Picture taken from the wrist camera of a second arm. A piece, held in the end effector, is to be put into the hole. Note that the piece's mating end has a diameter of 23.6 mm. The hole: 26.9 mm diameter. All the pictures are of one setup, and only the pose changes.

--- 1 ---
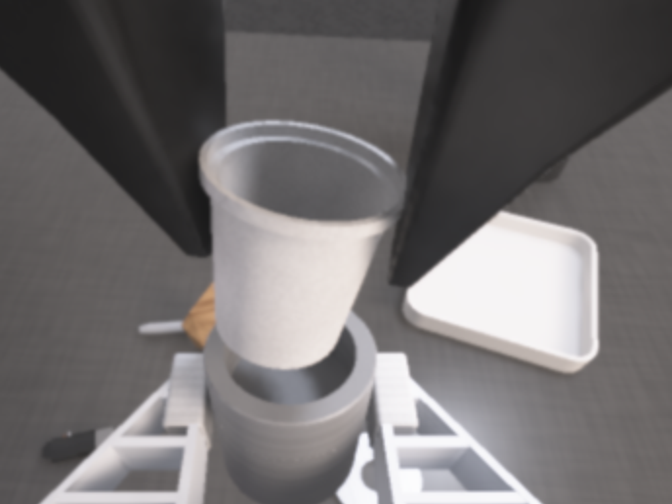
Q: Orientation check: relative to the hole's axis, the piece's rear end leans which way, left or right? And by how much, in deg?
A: right, 8°
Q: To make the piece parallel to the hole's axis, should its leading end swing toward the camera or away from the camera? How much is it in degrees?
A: away, 1°
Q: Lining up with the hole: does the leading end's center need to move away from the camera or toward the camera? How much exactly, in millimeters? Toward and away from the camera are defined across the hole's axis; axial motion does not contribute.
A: toward, 0.6 mm
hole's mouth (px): (290, 348)
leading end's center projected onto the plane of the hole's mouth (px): (278, 346)

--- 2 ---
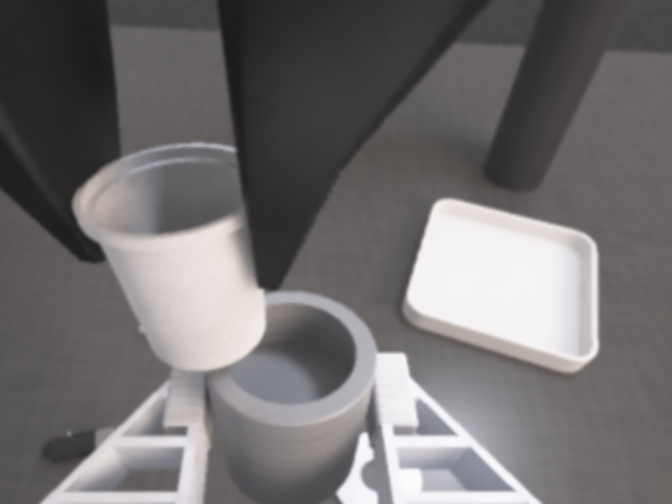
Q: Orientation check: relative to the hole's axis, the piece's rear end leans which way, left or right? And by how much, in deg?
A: left, 3°
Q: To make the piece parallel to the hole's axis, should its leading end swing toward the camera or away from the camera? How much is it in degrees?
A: away, 2°
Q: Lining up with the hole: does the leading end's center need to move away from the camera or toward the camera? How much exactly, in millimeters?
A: toward, 6.2 mm
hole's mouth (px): (290, 348)
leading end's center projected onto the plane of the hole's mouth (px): (209, 333)

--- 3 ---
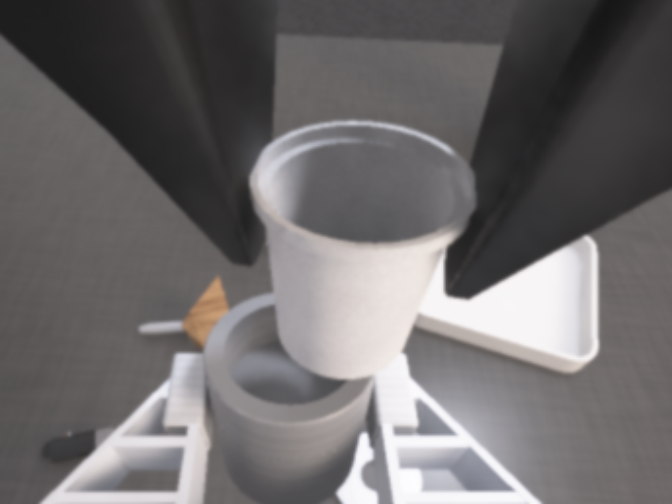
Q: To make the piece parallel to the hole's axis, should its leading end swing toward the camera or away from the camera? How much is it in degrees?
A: toward, 4°
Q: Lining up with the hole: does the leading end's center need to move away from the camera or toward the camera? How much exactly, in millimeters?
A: away, 0.7 mm
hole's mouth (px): (290, 348)
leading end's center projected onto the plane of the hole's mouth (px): (337, 354)

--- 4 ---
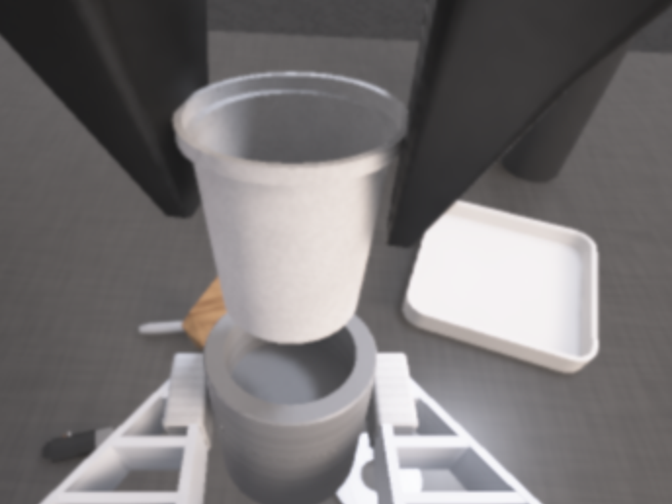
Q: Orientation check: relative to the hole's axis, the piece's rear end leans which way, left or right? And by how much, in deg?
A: 0°
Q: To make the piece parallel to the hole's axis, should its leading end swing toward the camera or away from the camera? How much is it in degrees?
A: 0°
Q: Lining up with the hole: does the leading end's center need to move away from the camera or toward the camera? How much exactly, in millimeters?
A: 0.0 mm
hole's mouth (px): (290, 348)
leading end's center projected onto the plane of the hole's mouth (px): (290, 348)

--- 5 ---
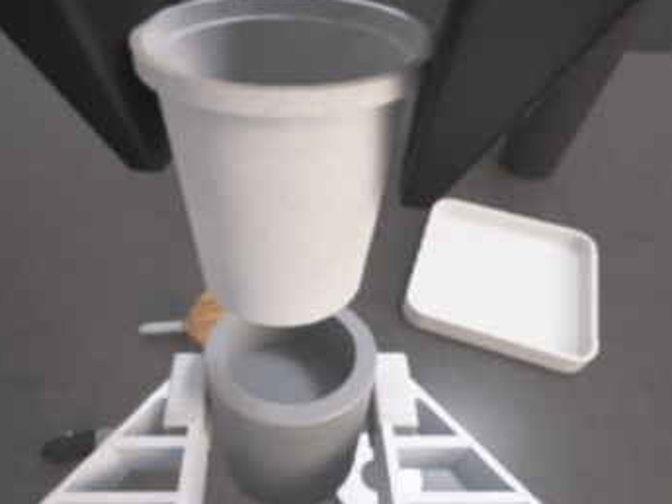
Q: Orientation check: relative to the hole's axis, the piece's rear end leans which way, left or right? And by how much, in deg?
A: right, 1°
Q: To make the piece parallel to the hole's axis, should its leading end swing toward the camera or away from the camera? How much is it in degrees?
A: toward, 2°
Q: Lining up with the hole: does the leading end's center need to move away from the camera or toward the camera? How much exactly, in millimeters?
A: away, 5.8 mm
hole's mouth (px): (290, 348)
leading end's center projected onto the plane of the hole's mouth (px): (283, 371)

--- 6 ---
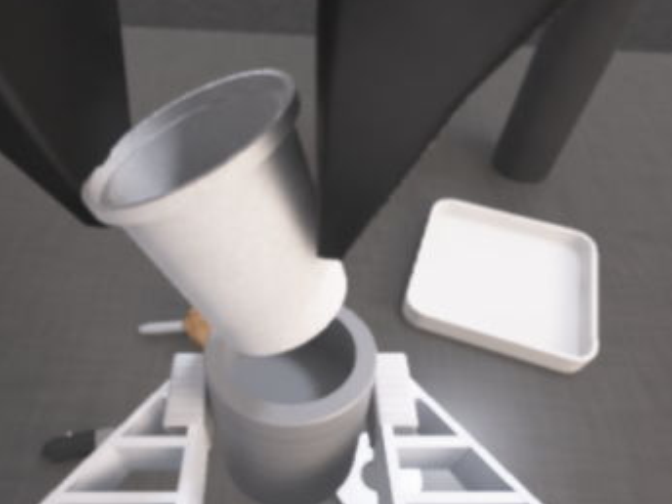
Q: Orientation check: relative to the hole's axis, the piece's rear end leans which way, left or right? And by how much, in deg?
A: left, 22°
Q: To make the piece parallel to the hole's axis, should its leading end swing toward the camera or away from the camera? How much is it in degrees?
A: toward, 1°
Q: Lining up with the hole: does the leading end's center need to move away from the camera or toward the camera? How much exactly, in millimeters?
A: away, 2.5 mm
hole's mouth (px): (290, 348)
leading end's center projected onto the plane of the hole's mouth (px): (280, 358)

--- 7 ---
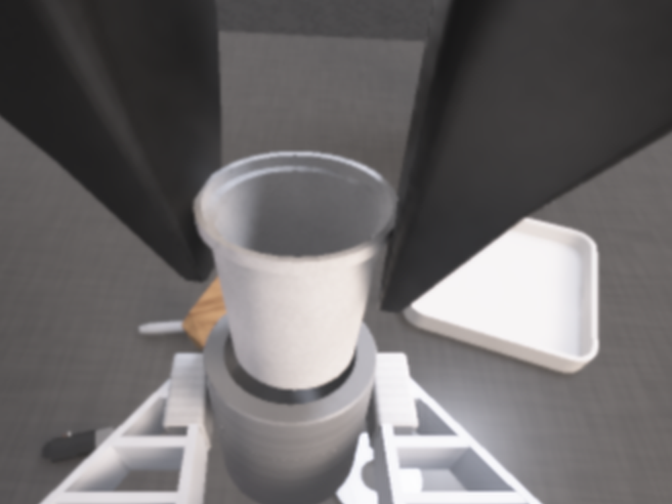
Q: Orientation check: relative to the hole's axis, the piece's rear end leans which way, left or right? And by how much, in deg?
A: 0°
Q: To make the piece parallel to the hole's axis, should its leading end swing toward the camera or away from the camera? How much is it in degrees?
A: 0°
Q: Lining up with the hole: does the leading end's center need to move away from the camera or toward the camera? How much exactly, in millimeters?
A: away, 0.3 mm
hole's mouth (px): (290, 348)
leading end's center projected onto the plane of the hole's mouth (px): (293, 349)
